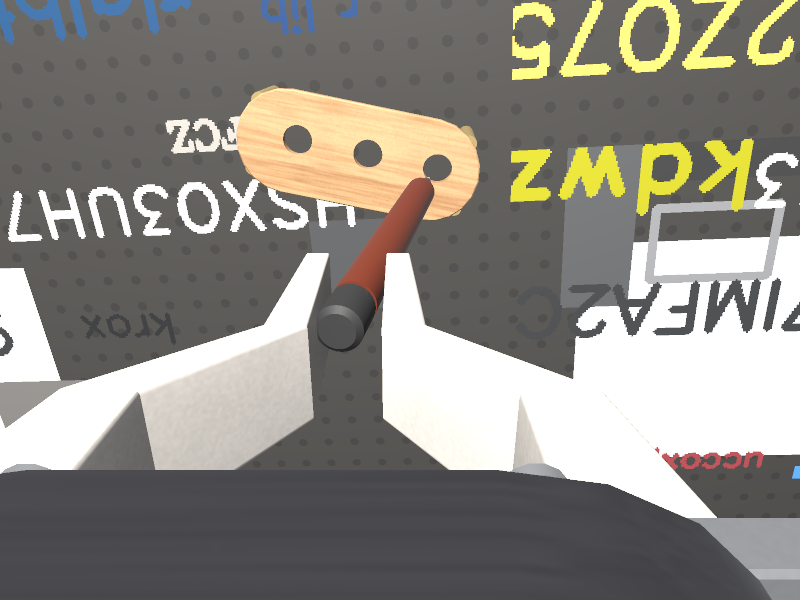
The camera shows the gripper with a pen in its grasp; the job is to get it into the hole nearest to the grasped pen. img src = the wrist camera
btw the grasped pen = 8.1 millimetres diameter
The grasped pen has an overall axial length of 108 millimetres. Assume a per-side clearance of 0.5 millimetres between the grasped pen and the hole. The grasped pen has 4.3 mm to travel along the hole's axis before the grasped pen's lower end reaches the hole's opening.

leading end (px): (428, 178)
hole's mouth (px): (437, 168)
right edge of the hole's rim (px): (452, 169)
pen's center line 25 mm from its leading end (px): (416, 198)
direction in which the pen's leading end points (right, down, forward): [0.17, -0.40, 0.90]
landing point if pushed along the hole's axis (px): (428, 175)
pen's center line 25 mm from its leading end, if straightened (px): (427, 198)
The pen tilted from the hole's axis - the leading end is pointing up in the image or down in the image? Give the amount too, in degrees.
down, 0.3°
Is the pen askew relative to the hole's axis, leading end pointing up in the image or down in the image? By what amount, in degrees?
down, 0.3°
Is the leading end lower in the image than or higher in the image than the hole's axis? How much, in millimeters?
lower, 2 mm
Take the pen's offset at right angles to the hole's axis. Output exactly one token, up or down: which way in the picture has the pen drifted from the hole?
down
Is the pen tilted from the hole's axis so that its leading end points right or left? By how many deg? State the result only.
right, 7.1°
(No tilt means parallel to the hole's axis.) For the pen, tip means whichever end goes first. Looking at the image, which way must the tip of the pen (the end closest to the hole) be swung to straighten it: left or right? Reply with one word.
left
